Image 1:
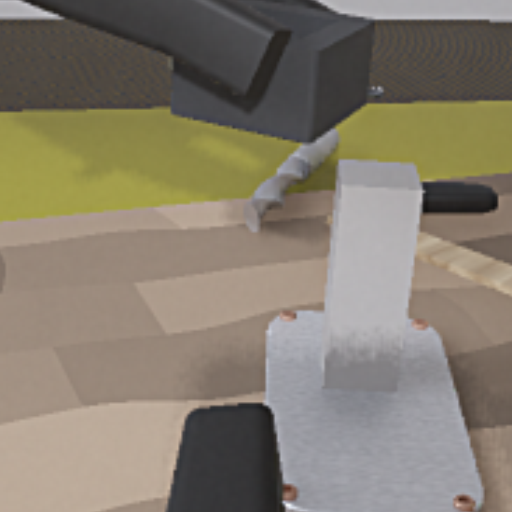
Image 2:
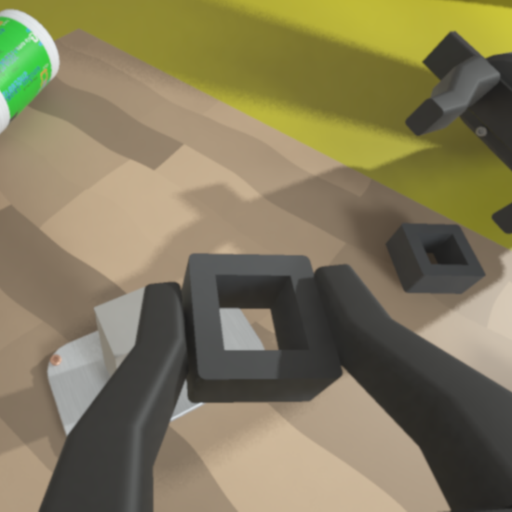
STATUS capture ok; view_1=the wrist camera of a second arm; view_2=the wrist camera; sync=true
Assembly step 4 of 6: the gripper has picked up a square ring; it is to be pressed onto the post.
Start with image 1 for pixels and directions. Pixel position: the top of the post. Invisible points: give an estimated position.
(379, 174)
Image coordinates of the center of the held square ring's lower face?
(271, 109)
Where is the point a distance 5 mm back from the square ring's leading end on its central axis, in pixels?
(273, 86)
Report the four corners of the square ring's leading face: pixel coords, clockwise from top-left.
(168, 114), (239, 78), (368, 104), (310, 145)
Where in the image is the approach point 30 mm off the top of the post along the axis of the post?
(393, 49)
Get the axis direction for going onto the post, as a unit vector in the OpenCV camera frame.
[-0.06, 0.91, 0.42]
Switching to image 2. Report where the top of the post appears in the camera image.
(131, 320)
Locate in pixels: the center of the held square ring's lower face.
(241, 341)
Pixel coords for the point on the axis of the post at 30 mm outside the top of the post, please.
(129, 273)
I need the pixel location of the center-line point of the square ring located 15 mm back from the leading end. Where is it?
(256, 316)
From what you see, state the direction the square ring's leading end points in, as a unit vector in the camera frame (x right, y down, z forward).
[-0.08, 0.61, 0.79]
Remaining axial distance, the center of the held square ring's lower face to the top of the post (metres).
0.020 m
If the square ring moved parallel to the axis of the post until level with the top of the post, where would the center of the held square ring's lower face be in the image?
(229, 366)
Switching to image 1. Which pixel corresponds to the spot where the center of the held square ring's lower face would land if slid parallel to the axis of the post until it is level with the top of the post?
(266, 198)
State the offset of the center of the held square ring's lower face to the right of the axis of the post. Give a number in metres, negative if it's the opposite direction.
-0.025
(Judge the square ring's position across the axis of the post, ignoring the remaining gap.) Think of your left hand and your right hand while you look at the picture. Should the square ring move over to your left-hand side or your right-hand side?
It should move over to the right-hand side.
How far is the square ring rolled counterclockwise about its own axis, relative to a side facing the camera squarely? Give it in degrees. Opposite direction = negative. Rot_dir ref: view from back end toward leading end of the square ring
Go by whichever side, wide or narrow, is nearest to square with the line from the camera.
-24
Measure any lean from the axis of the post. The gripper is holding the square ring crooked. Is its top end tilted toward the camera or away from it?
toward
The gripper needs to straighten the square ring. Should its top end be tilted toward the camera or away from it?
away
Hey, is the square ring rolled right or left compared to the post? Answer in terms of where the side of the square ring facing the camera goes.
left
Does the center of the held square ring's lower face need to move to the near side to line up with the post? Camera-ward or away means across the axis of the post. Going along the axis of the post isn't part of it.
no
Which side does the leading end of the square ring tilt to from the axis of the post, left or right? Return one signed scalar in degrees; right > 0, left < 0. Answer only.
0
